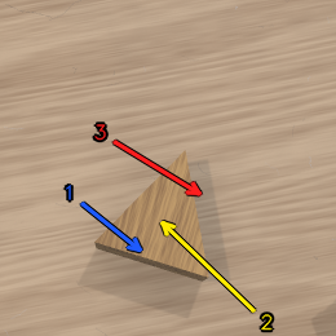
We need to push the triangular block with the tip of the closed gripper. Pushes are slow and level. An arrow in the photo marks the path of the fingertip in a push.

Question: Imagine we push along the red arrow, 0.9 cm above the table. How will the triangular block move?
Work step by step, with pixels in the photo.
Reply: The push goes from (115, 142) to (199, 193).
In the photo, it goes mostly right.
The center of mass is at (161, 226).
The push's line passes above the center of mass.
Pushing right, above the center of mass, turns it clockwise.
Answer: It slides, and turns clockwise by about 40° (seen from above).
